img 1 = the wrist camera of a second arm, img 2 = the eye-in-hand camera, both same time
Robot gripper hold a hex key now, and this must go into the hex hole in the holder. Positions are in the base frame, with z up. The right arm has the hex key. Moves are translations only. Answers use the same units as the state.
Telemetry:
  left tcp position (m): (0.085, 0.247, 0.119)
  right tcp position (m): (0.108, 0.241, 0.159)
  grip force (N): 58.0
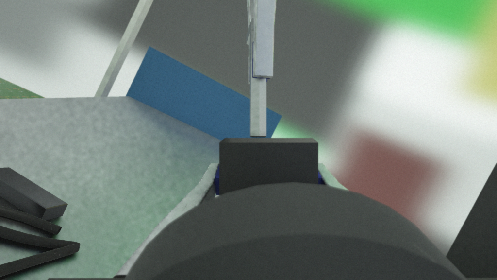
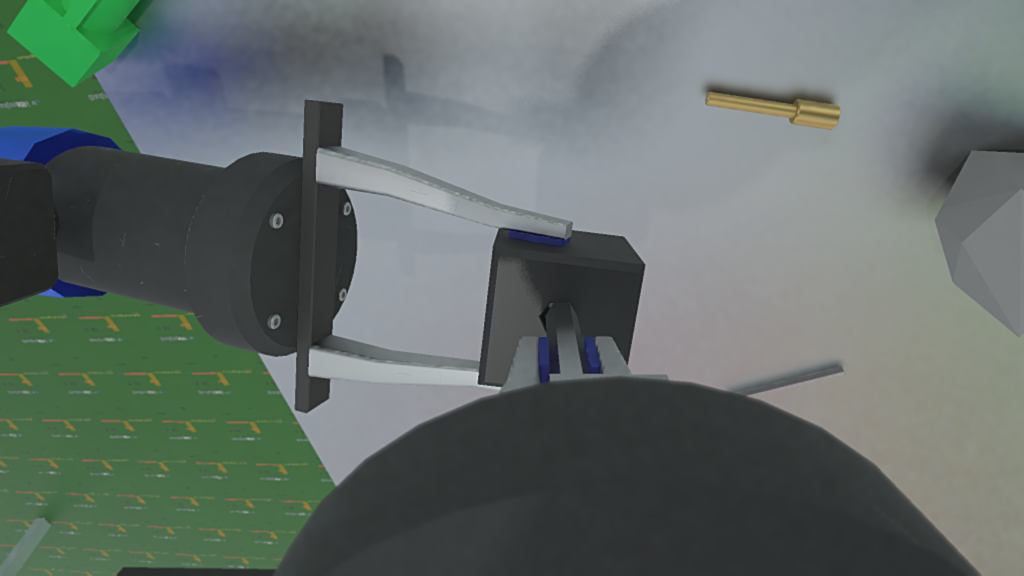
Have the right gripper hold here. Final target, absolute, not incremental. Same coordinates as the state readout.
(0.108, 0.241, 0.159)
